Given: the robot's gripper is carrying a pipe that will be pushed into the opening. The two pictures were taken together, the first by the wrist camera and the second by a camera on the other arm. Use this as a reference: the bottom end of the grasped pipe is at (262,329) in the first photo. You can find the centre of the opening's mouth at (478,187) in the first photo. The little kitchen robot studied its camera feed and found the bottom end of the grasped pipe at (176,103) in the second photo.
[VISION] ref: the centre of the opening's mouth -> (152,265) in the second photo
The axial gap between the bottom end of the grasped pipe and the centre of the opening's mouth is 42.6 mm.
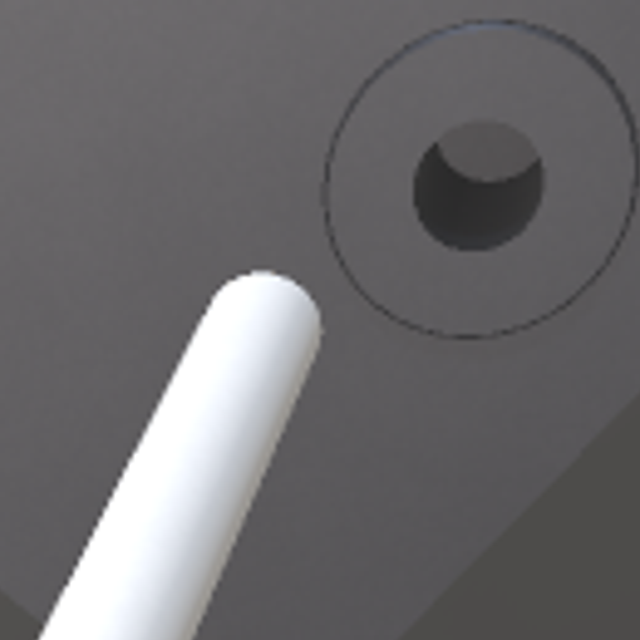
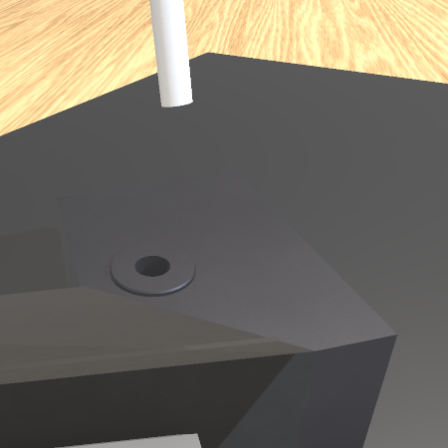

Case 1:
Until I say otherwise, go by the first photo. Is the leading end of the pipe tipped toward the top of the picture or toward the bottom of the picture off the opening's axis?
up
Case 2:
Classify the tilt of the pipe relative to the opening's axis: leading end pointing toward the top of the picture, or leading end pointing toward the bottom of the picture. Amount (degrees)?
11° up
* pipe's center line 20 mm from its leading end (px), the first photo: (192,477)
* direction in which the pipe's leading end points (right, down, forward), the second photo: [0.16, 0.91, 0.37]
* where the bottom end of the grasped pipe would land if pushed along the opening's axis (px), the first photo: (330,182)
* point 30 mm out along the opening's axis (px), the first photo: (452,286)
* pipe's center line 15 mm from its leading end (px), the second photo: (170,39)
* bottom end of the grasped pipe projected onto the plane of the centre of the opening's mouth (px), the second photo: (176,247)
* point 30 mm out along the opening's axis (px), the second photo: (150,166)
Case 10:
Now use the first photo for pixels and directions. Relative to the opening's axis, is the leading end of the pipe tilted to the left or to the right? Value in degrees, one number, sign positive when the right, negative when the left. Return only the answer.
4
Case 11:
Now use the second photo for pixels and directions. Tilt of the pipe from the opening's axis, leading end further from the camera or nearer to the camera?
nearer
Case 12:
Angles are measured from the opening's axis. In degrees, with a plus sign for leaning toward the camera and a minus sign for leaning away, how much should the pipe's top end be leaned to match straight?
+10°
